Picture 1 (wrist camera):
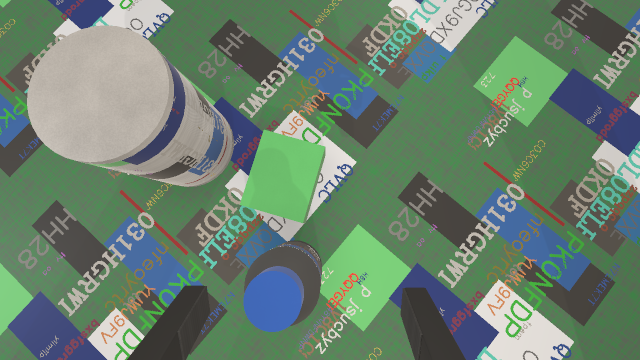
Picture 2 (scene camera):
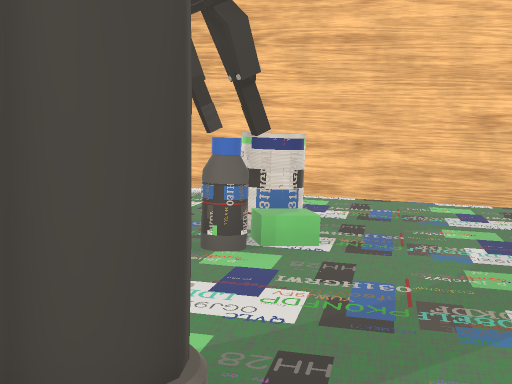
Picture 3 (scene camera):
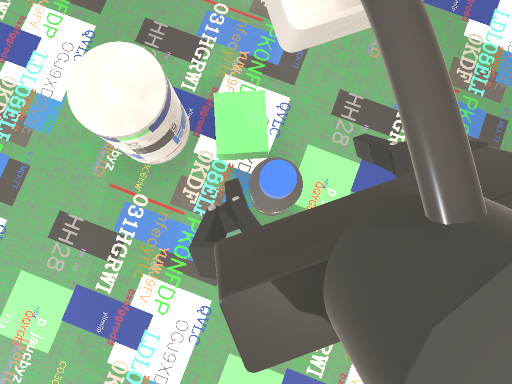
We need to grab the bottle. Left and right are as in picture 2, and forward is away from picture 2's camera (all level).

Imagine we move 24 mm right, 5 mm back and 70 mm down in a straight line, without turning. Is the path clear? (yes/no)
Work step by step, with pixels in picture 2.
Path of the gripper's tip: (236, 131) to (259, 207)
Height above the table: 112 mm to 42 mm
After 37 mm, a finger hits the bottle at (221, 168).
Answer: no
